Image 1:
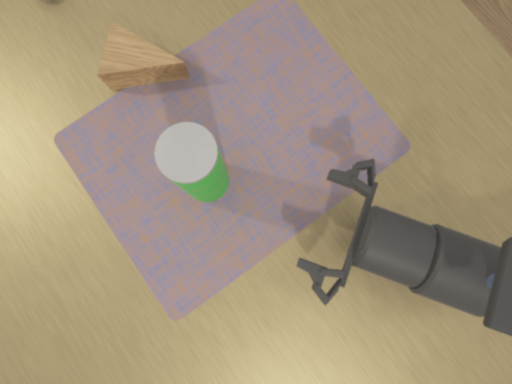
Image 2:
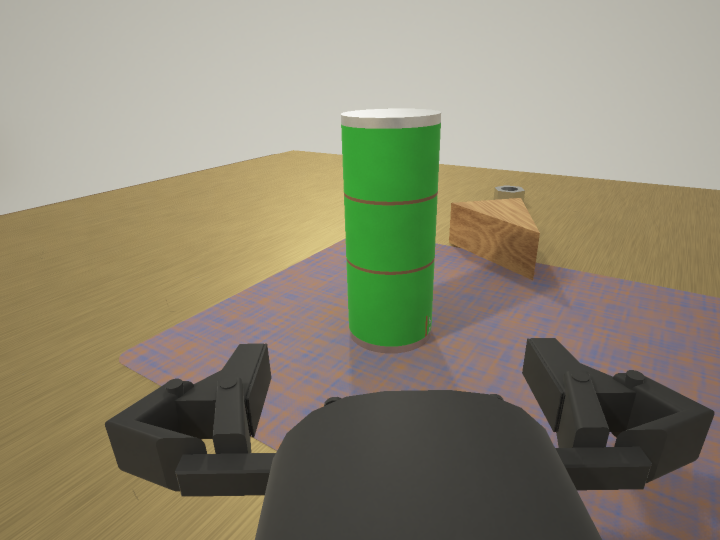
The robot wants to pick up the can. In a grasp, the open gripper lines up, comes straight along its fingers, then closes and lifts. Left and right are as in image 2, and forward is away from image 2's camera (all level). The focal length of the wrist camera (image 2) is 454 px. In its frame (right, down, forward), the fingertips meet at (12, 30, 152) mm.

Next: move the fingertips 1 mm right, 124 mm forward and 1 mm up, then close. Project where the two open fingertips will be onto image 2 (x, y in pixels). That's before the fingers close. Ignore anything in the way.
(310, 233) and (456, 230)

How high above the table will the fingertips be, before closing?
68 mm

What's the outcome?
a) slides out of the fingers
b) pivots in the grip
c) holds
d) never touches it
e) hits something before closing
c
